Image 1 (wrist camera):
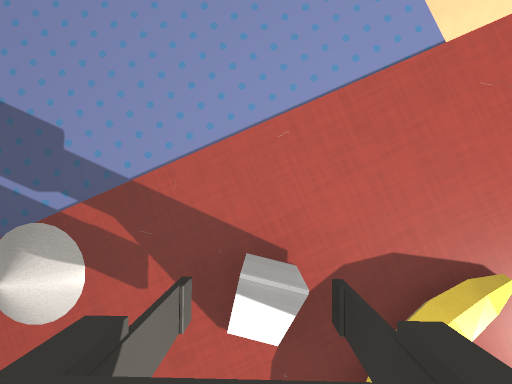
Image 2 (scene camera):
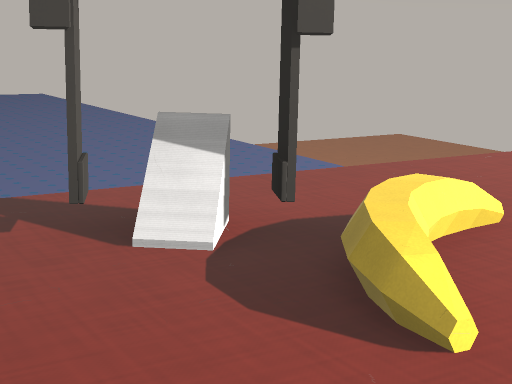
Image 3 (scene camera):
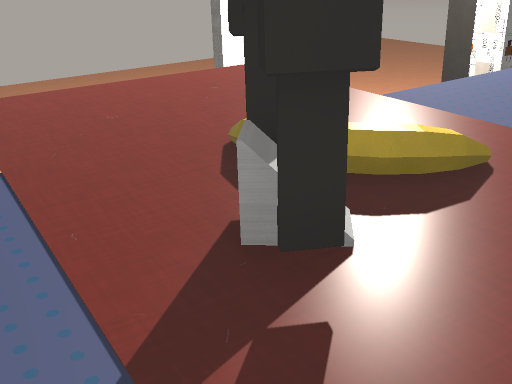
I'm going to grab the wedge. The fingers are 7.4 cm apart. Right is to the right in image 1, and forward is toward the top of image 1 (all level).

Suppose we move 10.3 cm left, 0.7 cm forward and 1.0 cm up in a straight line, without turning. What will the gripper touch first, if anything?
The wedge
